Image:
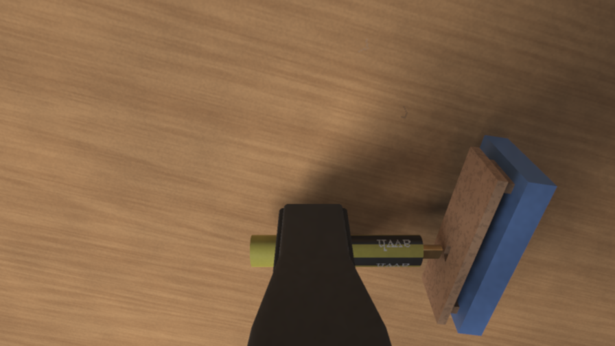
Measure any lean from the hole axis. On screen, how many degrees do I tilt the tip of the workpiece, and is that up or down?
7°, down

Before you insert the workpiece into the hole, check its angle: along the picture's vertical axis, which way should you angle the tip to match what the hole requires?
Down

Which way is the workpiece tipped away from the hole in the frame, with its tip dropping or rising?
rising

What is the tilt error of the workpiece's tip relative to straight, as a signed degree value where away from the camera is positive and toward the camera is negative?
-5°

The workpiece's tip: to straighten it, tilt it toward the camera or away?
Away, by 5°.

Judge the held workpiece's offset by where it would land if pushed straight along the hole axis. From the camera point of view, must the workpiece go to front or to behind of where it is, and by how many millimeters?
To front, 2.6 mm

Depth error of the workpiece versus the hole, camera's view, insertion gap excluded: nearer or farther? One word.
farther

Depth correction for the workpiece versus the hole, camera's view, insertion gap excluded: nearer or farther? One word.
nearer
